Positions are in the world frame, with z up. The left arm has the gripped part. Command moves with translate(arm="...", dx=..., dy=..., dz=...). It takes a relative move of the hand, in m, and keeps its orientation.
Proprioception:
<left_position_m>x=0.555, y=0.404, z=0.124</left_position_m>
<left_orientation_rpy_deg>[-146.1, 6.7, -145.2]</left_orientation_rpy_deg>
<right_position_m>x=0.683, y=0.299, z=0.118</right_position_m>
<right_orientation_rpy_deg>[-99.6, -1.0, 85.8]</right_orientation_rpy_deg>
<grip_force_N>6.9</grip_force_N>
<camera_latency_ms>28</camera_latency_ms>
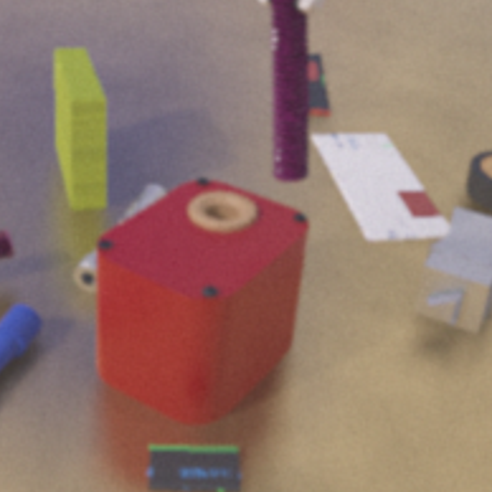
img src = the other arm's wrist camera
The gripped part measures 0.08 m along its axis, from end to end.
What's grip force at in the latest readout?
6.9 N
